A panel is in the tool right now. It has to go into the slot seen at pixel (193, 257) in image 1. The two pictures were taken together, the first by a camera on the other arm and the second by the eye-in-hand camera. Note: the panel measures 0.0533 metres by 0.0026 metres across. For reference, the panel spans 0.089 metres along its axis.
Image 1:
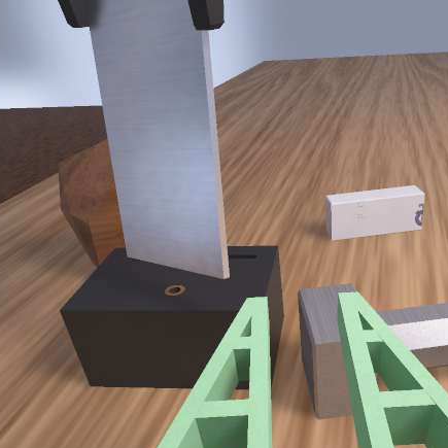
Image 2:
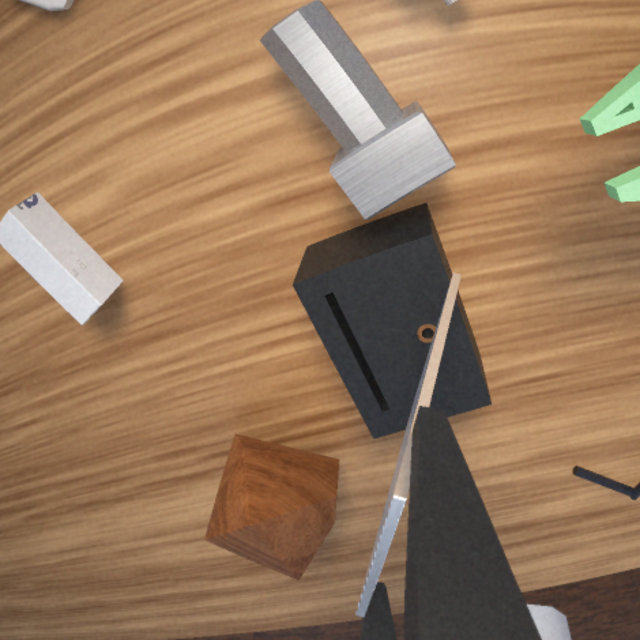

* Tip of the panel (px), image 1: (173, 266)
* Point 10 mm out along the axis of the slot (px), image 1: (189, 235)
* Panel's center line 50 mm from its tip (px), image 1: (154, 113)
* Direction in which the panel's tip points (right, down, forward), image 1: [0.04, 0.93, 0.36]
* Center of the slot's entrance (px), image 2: (359, 355)
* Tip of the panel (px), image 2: (436, 340)
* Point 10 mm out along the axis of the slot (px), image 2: (357, 371)
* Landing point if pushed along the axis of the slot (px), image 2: (434, 323)
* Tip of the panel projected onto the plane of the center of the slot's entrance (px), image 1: (180, 295)
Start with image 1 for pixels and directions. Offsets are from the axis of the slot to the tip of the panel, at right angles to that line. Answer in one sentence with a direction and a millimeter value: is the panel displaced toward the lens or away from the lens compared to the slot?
It is displaced 28.9 mm toward the lens.
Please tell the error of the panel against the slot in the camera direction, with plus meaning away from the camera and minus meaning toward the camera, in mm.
-28.9 mm
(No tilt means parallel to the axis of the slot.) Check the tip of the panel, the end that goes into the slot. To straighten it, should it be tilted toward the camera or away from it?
Away from it
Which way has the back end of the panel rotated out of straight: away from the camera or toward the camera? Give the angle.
Away from the camera, 12°
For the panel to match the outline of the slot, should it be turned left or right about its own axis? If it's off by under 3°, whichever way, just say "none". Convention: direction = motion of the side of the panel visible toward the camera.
Right
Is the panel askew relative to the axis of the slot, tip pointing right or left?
Left
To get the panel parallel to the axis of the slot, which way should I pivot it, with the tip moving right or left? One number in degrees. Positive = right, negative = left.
+5
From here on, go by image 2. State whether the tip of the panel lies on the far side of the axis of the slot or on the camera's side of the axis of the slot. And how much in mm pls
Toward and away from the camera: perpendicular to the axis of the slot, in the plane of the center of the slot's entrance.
Camera's side, 13.2 mm
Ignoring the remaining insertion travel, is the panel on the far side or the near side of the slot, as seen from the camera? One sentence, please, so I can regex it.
It is on the near side.
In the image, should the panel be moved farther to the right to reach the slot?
No
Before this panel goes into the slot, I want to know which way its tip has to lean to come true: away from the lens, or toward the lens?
Away from the lens
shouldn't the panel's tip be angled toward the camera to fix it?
no
